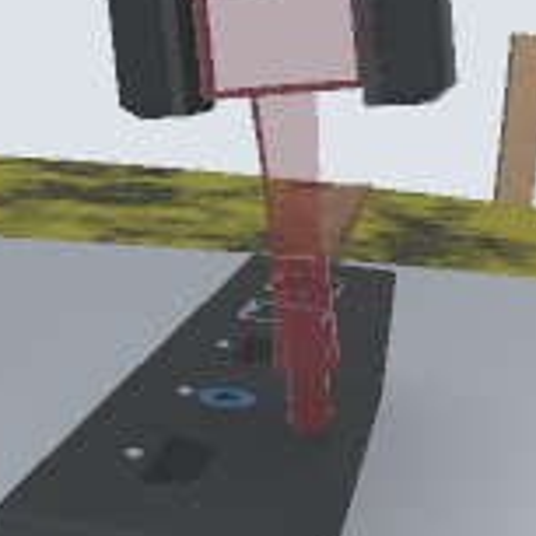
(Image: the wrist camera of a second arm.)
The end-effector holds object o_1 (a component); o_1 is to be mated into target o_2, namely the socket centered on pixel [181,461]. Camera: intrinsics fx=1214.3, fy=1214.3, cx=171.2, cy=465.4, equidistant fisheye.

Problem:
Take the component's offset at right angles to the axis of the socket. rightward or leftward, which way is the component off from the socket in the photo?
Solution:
rightward

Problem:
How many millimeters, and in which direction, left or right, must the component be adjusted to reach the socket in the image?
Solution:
16.5 mm, left

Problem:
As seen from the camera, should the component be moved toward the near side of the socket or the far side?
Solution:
near

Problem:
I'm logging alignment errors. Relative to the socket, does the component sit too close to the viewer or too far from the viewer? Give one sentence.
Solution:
It sits too far from the viewer.

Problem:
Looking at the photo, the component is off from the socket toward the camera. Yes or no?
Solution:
No

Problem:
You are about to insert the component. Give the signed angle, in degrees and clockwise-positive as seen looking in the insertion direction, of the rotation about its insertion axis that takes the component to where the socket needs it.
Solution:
+7.5°

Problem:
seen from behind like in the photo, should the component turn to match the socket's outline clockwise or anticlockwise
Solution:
clockwise

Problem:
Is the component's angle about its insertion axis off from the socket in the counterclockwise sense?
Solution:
Yes.

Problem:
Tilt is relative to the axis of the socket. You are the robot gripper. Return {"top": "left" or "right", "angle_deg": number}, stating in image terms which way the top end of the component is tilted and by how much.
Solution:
{"top": "left", "angle_deg": 9.5}

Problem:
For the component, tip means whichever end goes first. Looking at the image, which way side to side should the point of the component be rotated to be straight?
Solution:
Left

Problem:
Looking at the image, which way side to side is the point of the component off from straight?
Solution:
Right
